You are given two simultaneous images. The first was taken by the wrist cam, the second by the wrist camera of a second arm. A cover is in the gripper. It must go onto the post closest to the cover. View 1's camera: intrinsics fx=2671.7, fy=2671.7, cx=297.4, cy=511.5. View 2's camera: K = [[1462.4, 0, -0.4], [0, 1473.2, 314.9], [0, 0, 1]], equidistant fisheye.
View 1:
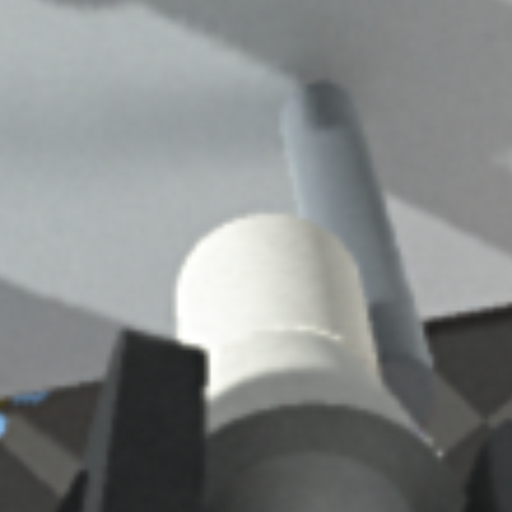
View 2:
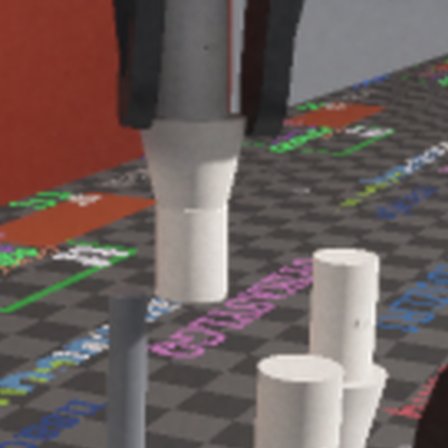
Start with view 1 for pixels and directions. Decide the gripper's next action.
Tilt the cover's tail end 3° towards the camera, pivoting on its leading end. Shift the cover 6 mm right and 9 mm away from the camera. Then slide it straight on.
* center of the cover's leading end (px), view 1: (269, 295)
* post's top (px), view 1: (390, 401)
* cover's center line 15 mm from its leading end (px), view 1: (286, 413)
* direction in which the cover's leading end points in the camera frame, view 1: [-0.08, -0.53, 0.85]
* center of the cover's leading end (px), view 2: (191, 296)
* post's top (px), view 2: (128, 290)
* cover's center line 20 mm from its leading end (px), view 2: (191, 175)
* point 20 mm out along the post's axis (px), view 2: (129, 173)
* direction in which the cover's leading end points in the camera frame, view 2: [0.02, 0.97, 0.23]
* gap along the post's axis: 0 mm
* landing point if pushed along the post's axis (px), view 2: (190, 298)
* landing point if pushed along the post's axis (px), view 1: (268, 293)
